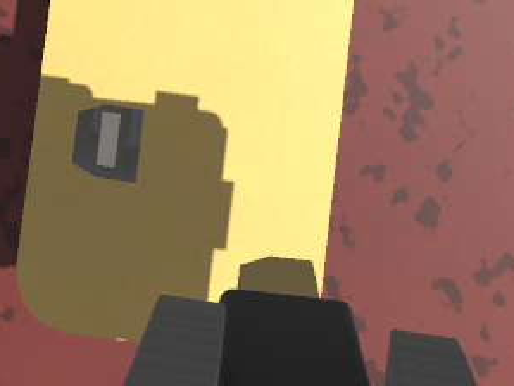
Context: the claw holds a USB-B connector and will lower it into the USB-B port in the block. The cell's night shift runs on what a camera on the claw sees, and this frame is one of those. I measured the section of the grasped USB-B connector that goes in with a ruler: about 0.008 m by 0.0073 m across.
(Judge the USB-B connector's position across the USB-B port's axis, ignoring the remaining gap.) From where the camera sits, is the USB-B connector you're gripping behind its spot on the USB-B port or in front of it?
Behind

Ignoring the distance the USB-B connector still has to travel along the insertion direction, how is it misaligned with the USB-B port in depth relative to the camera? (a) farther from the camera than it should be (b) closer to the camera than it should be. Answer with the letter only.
a

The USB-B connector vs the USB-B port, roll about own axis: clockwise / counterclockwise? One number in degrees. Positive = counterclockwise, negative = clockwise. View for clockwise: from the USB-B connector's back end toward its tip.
0.0

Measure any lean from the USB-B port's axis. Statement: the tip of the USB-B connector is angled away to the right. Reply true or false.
false

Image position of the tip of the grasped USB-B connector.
[272, 296]

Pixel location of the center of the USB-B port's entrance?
[107, 141]

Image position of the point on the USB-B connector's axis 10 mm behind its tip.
[277, 349]

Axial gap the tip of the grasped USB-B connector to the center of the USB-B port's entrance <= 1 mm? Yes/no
No

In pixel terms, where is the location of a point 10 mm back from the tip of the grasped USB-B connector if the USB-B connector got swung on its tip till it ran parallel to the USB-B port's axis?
[269, 349]

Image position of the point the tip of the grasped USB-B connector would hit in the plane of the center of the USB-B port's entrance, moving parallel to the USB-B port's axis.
[275, 219]
